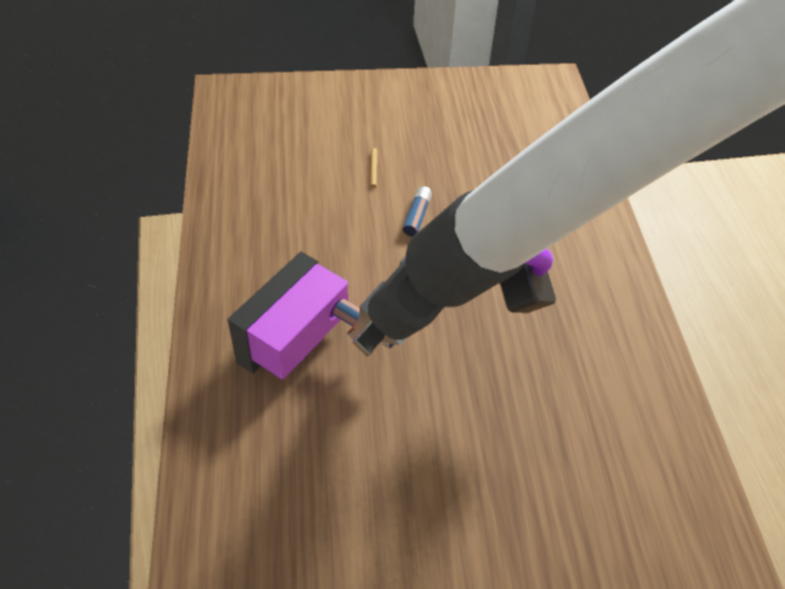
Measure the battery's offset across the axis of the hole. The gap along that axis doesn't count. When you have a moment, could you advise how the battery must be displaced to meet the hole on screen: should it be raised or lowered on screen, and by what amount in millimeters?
Lowered, 2 mm
